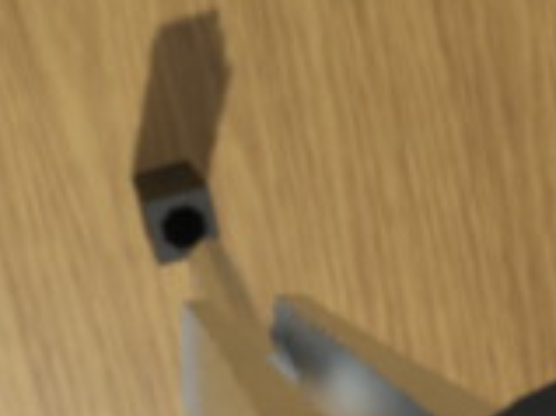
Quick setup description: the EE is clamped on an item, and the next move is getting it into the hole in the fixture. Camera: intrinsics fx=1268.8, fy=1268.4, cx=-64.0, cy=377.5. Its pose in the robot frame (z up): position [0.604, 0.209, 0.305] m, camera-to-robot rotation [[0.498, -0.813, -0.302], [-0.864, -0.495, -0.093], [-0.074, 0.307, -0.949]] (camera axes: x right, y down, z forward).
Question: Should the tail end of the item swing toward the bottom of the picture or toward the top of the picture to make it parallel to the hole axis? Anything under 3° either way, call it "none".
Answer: none
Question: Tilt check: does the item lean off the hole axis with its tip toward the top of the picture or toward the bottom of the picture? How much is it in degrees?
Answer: 1° down
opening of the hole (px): x=184, y=227
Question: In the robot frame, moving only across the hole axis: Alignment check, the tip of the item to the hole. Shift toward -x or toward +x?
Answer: -x
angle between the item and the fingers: 7°
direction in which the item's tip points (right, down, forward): [0.12, -0.29, 0.95]
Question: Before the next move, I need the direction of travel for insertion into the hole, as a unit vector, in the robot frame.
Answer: [0.00, 0.00, -1.00]
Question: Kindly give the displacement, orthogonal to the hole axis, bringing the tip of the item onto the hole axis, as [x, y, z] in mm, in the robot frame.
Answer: [-1.3, 0.2, 0.0]
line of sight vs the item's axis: 13°
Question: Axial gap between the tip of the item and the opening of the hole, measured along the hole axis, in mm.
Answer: Unclear from nearly end-on: about 14 to 42 mm. A side view would help.
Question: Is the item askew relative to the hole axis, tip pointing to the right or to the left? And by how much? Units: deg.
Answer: 2° right
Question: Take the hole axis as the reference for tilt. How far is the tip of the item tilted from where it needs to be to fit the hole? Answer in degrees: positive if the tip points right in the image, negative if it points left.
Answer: +2°
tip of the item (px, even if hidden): x=211, y=260
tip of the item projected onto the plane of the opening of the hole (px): x=188, y=222
